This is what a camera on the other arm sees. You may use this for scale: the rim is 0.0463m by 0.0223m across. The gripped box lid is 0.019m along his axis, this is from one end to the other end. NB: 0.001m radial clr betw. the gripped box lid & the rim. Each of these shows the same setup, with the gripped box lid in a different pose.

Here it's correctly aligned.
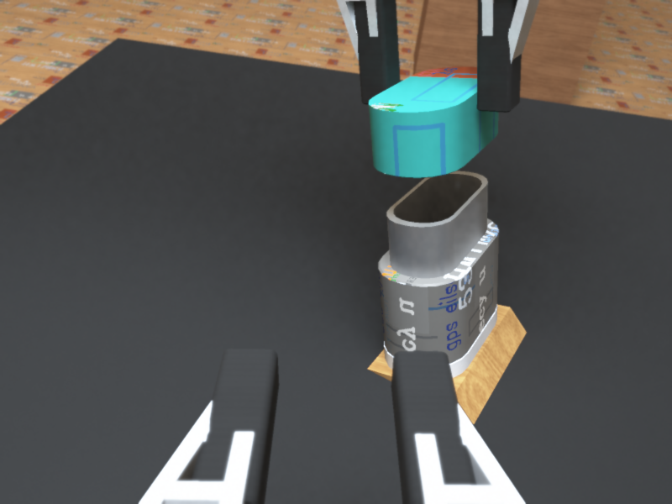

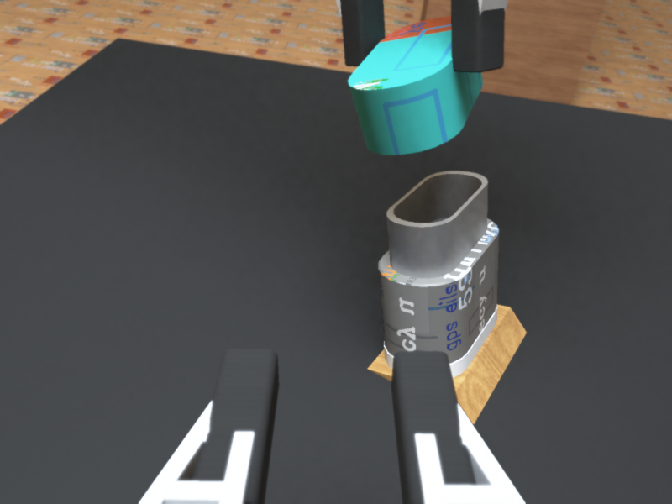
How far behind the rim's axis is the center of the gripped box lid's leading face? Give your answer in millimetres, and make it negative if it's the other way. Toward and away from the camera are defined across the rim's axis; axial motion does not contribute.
-6.9

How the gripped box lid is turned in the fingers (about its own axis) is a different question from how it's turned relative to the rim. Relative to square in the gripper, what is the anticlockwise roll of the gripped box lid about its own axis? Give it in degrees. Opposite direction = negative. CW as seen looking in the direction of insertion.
29
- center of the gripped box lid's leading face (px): [426, 112]
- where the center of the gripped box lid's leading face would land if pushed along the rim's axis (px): [429, 205]

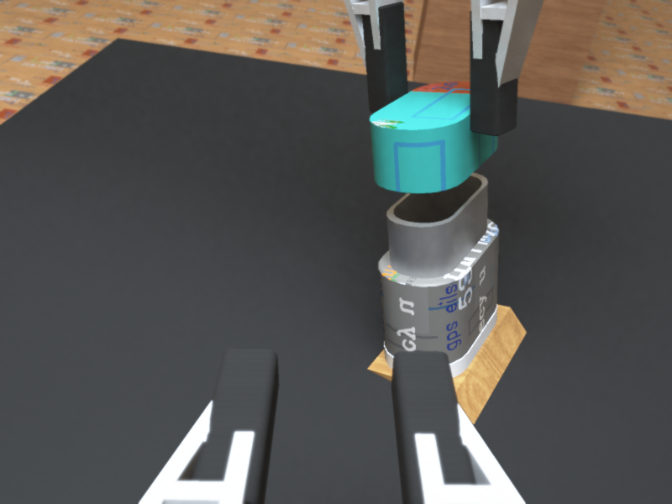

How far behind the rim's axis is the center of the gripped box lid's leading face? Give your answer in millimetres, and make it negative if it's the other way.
0.2

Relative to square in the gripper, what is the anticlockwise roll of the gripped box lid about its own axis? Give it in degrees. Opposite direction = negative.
16
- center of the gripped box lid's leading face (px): [437, 162]
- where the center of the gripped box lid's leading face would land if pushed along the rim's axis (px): [438, 196]

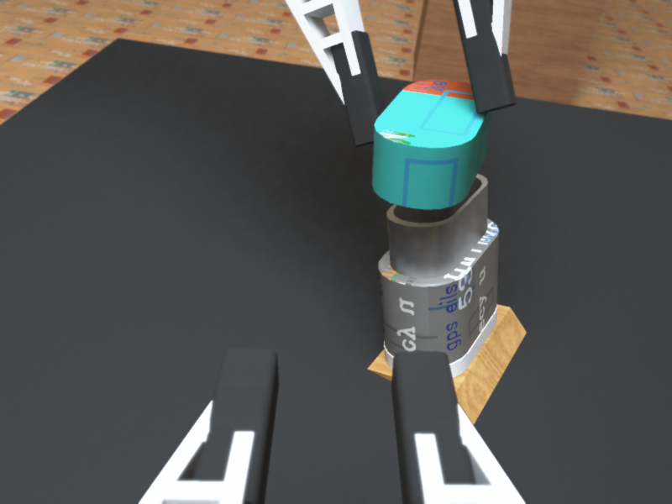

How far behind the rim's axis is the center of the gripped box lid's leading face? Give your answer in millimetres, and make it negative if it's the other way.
-6.0

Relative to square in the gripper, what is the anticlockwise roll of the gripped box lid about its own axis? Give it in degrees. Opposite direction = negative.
-4
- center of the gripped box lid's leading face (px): [431, 168]
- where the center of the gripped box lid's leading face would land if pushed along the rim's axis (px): [432, 204]

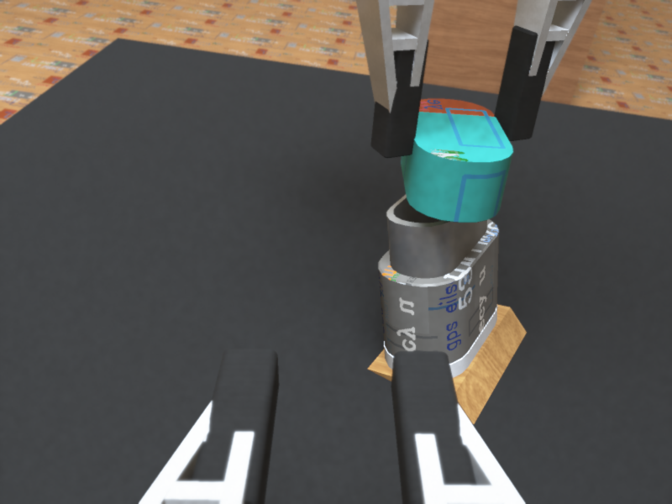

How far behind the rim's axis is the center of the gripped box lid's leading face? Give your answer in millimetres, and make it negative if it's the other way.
-1.1

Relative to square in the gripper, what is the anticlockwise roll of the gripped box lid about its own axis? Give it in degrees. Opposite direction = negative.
-26
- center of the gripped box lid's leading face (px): [446, 183]
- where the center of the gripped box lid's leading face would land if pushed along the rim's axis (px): [447, 197]

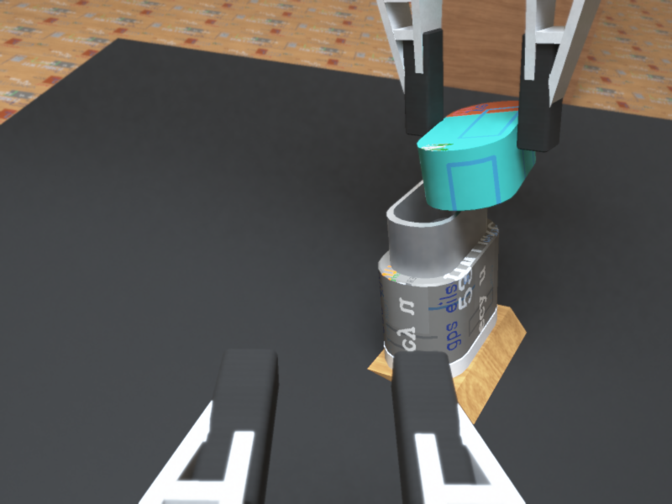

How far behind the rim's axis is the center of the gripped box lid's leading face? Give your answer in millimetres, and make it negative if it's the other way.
6.9

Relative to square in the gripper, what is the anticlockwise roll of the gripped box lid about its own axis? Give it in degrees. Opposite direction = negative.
12
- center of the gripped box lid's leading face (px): [482, 179]
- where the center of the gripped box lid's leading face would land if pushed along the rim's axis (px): [482, 186]

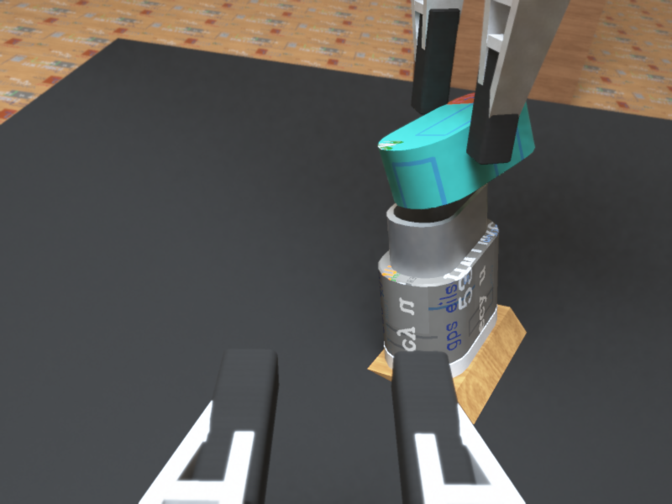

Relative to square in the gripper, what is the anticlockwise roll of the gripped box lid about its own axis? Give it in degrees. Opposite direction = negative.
25
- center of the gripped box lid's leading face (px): [465, 173]
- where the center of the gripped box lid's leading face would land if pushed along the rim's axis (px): [465, 194]

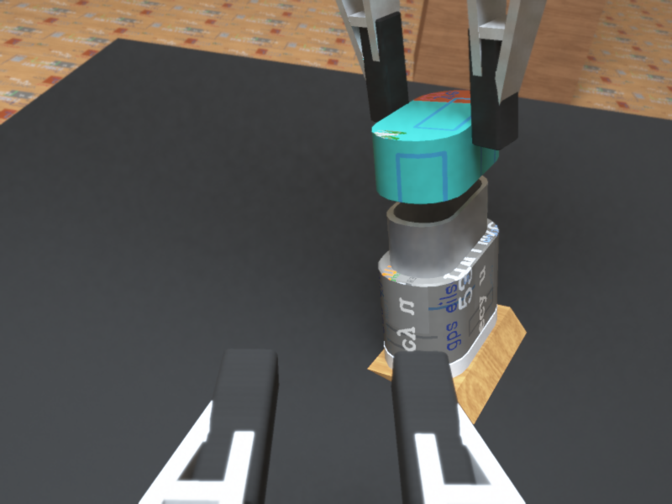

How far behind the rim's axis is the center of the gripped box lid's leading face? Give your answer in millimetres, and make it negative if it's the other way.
-0.7

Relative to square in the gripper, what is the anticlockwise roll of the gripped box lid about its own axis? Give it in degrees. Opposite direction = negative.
16
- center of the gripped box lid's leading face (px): [439, 171]
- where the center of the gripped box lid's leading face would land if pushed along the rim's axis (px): [440, 197]
